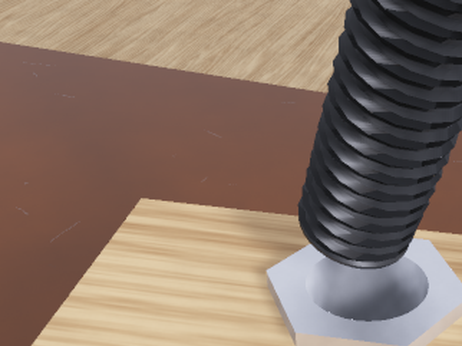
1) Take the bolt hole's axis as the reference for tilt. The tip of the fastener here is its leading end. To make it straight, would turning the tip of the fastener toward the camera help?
Yes
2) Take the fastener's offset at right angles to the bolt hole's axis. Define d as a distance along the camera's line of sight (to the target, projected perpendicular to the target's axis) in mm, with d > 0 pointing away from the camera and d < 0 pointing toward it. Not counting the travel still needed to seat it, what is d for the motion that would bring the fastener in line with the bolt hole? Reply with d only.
-3.3
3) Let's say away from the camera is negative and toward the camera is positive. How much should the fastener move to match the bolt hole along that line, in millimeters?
+3.3 mm
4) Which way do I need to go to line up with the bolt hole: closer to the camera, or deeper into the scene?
Closer to the camera.
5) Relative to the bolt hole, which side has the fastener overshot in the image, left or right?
Left
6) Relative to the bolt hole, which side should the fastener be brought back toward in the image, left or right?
Right
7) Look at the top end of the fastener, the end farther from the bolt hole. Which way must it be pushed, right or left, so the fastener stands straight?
Left
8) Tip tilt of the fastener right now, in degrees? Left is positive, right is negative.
+14°
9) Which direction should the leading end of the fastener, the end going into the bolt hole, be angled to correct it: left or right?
right
